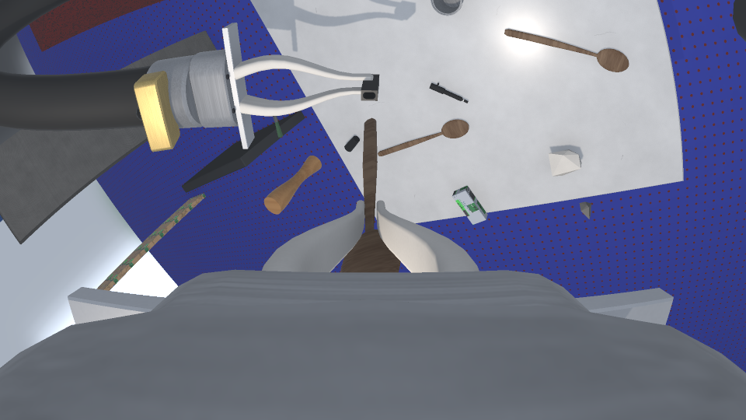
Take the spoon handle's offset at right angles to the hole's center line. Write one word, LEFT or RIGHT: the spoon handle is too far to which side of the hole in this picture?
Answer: RIGHT
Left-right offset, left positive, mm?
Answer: -3.5 mm
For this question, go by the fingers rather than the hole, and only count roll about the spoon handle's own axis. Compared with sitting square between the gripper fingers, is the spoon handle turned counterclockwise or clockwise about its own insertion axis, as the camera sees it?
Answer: Counterclockwise
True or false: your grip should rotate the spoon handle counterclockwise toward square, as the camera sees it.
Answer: False
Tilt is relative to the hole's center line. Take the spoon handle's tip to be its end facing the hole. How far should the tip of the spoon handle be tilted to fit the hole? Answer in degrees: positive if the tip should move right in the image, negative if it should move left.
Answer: +3°
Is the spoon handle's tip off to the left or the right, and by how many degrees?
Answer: The left, 3°
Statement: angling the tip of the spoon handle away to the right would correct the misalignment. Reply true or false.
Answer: true
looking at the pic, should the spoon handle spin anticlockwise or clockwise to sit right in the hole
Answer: clockwise
